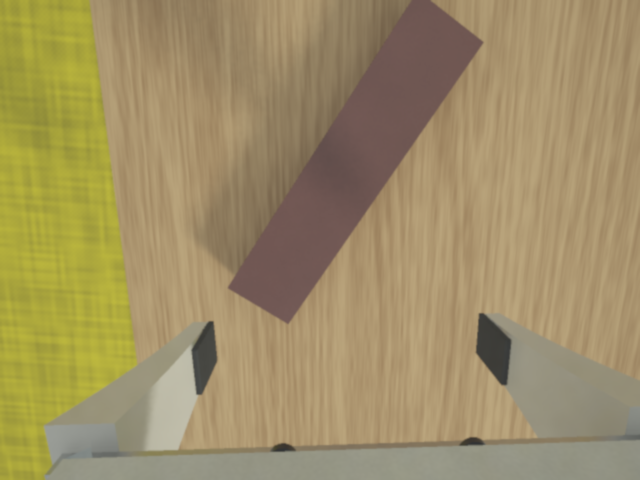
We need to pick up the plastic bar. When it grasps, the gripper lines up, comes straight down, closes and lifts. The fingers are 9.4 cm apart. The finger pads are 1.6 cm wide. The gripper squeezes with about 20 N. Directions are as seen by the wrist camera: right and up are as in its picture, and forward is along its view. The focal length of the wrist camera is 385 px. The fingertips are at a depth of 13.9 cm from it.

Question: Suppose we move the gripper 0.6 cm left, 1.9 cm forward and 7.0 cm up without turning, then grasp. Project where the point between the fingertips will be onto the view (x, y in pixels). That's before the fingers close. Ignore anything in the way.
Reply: [327, 153]

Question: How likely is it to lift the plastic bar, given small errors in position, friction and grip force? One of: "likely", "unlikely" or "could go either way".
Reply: could go either way

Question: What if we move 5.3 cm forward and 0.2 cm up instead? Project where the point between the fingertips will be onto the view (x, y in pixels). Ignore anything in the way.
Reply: [339, 306]

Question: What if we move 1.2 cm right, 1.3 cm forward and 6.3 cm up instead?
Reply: [374, 167]

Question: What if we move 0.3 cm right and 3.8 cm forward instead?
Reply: [347, 316]

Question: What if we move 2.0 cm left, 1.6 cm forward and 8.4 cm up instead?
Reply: [295, 118]

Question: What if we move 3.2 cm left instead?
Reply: [258, 336]

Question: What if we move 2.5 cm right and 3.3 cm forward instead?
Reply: [398, 318]

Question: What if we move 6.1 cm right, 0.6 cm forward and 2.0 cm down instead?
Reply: [509, 385]
